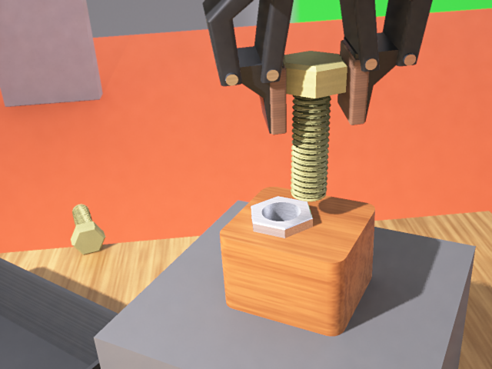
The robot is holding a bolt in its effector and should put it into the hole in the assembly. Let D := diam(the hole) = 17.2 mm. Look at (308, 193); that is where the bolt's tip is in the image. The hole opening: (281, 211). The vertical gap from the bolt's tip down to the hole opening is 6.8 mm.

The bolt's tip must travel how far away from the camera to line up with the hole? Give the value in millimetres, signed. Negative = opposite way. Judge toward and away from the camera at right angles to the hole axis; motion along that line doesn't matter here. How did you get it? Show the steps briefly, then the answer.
Bottom at (308, 193), hole at (281, 211)
Gap along the axis ≈ 6.8 mm
Pushed straight in, it lands at (308, 207)
Its miss has a component of 3.5 px farther from the camera
Scale that way ≈ 1.11 px/mm
Offset = 3.5 / 1.11 = 3.2 mm
So: -3.2
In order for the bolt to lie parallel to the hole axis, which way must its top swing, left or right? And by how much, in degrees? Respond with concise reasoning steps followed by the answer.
Bottom at (308, 193)
50 mm back along its center line: (312, 83)
If it were straight, that would be at (307, 83)
The difference has a component of 4.8 px right
At about 2.52 px/mm, that's 4.8 / 2.52 = 1.9 mm
Its top leans asin(1.9 / 50) = 2° that way, so its bottom points left
So: Left, 2°
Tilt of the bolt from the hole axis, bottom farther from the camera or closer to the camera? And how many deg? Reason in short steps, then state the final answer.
Bottom at (308, 193)
50 mm back along its center line: (312, 83)
If it were straight, that would be at (307, 83)
The difference has a component of 0.3 px farther from the camera
At about 0.74 px/mm, that's 0.3 / 0.74 = 0.4 mm
Its top leans asin(0.4 / 50) = 0° that way
So: 0°
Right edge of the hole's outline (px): (300, 211)
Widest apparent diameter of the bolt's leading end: 33 px
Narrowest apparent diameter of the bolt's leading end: 15 px
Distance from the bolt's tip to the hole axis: 12.7 mm
